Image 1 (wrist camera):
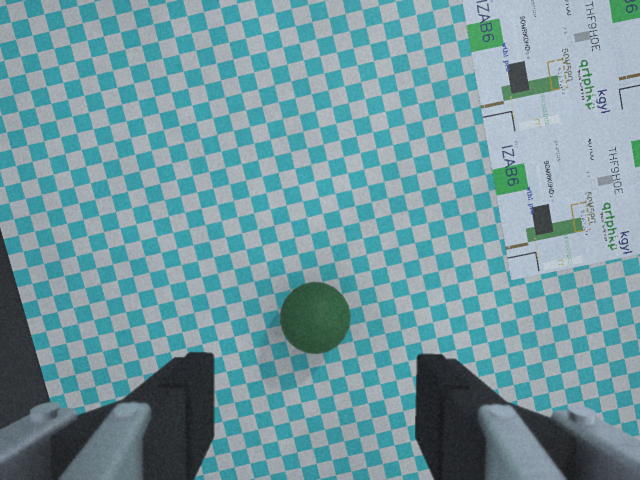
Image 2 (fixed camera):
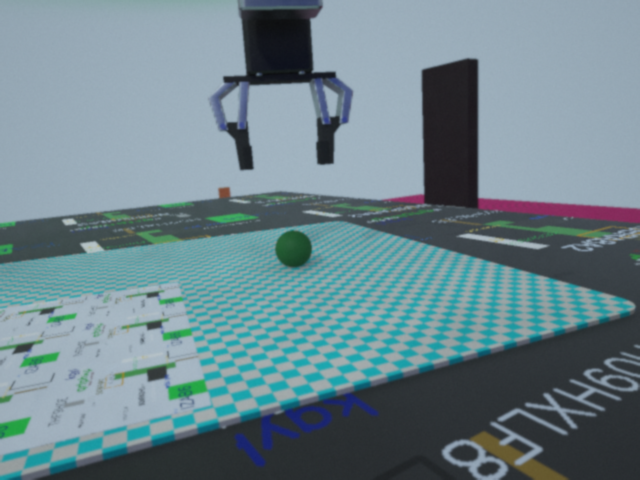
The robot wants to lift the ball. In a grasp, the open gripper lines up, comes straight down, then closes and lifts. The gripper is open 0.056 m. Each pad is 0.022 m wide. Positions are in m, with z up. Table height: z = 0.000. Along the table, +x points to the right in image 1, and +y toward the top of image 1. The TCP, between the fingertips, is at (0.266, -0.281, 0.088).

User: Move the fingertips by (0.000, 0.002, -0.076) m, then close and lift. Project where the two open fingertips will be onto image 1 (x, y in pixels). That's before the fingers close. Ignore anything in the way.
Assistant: (256, 317) and (374, 318)

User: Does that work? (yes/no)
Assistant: yes

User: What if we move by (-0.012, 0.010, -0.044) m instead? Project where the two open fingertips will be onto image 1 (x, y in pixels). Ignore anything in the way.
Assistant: (213, 320) and (356, 321)

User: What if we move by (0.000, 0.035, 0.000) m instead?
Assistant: (214, 271) and (418, 273)

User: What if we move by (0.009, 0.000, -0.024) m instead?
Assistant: (258, 363) and (423, 364)

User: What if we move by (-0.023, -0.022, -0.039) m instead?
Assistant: (182, 406) and (328, 406)

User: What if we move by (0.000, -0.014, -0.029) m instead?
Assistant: (236, 396) and (394, 397)

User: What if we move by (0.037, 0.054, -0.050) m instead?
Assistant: (337, 205) and (476, 206)
